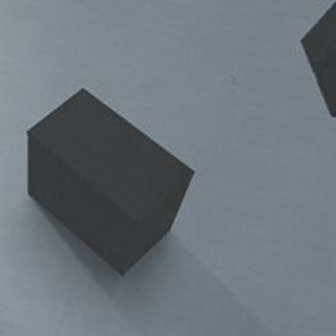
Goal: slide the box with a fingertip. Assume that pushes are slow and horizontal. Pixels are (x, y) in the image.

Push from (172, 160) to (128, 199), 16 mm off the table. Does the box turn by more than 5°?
Yes
